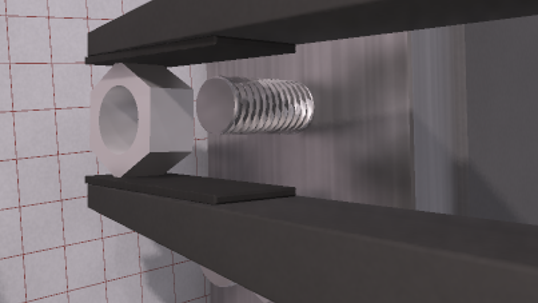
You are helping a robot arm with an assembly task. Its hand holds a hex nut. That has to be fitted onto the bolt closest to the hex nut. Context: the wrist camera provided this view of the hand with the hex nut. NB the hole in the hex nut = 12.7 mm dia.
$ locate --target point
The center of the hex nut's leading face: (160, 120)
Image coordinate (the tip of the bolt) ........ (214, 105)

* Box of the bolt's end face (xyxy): [194, 76, 235, 134]
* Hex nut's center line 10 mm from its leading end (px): (118, 119)
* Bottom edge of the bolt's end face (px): (214, 134)
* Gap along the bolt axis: 10.5 mm
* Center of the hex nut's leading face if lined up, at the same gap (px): (174, 104)
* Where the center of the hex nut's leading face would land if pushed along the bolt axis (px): (201, 120)

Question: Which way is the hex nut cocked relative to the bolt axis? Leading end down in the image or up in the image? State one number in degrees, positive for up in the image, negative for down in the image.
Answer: 0

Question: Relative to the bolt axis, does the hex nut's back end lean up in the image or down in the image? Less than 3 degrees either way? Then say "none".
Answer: none

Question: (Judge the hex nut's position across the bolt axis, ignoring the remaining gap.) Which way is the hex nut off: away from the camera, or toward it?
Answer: away

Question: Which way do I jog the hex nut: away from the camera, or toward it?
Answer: toward
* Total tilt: 0 degrees
